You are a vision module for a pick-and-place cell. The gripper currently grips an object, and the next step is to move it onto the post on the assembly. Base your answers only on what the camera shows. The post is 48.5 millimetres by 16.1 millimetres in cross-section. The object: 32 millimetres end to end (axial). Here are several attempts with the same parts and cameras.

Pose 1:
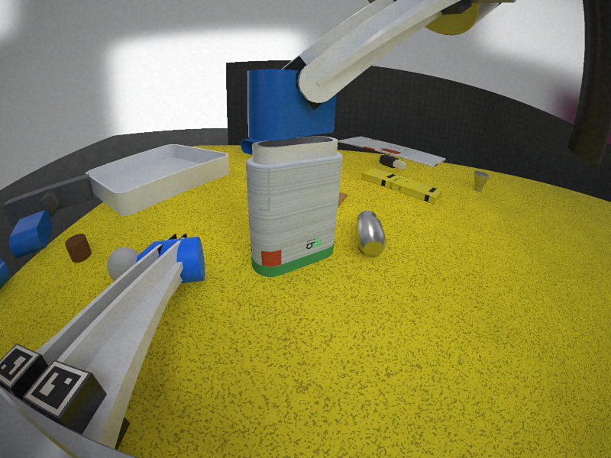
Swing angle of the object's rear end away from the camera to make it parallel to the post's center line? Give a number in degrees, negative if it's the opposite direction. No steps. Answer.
0
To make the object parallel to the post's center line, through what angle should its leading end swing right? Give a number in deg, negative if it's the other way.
0
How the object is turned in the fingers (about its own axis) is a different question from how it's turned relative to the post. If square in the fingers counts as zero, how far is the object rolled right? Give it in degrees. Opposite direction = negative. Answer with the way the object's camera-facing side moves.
+24
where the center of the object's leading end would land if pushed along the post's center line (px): (294, 139)
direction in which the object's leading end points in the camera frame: [-0.03, 0.87, 0.49]

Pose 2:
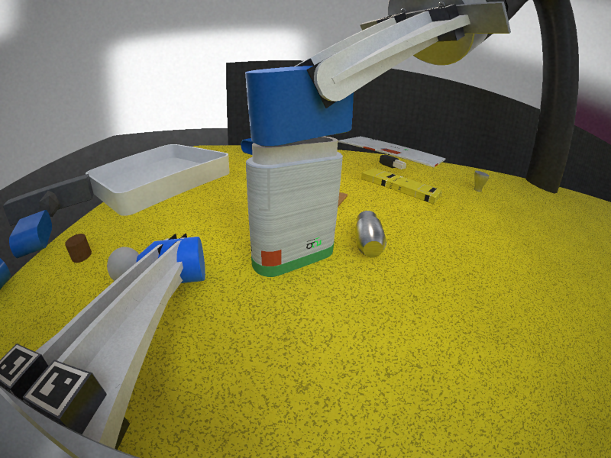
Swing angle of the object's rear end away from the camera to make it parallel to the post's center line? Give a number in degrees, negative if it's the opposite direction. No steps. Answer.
+8
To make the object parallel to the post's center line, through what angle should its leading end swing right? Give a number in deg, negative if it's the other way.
-3
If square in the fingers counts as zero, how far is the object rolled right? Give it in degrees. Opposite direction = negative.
-4
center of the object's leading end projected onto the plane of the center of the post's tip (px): (303, 143)
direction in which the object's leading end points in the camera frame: [0.02, 0.79, 0.61]
